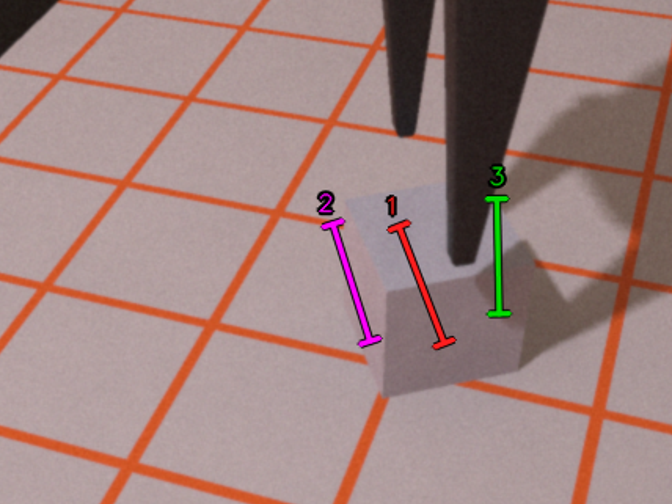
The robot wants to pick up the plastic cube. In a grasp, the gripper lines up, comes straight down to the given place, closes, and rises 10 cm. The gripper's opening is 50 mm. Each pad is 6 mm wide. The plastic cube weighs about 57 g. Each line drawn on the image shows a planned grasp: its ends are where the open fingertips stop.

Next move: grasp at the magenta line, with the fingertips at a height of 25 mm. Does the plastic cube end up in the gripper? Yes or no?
No
